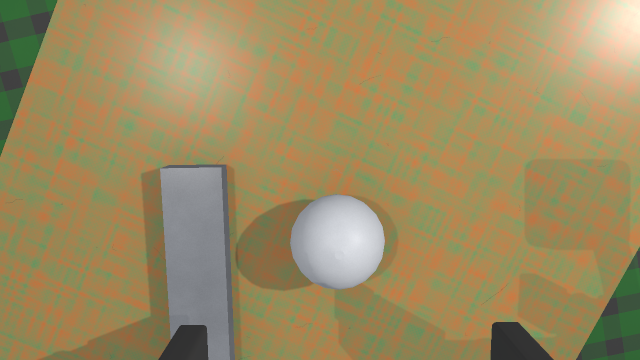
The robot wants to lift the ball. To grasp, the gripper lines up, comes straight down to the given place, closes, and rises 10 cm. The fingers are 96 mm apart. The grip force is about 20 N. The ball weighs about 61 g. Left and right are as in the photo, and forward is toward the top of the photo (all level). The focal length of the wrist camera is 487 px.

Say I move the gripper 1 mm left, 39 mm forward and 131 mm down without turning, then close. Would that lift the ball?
No.

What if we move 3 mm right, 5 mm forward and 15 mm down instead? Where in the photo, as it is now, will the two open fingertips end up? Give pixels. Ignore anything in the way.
[224, 327] and [484, 325]

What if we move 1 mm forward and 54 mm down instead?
[234, 298] and [448, 296]
